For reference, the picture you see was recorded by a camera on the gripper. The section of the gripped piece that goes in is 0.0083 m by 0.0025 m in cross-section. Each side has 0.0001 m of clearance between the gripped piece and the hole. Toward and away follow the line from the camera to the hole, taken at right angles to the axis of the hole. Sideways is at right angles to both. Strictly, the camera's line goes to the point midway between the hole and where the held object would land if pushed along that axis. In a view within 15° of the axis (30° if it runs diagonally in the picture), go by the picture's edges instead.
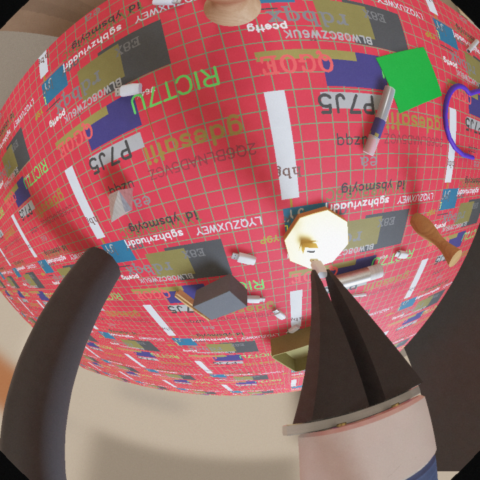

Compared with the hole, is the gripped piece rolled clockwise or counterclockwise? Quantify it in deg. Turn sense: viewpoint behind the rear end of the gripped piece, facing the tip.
Unclear from this view: somewhere between 3 deg clockwise and 33 deg counterclockwise. A closer look or another angle would help.
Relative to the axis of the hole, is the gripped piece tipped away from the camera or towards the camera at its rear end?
Towards
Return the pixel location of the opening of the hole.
(310, 251)
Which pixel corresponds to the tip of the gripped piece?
(313, 259)
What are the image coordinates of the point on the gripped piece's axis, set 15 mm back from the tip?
(318, 268)
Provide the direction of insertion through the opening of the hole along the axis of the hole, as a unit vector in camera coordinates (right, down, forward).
[0.02, -0.56, 0.83]
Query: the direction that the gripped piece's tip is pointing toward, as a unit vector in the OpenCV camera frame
[0.03, -0.42, 0.91]
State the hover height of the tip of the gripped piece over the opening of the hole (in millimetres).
11.4
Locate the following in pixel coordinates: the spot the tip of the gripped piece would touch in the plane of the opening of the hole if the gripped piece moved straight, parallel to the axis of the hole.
(310, 252)
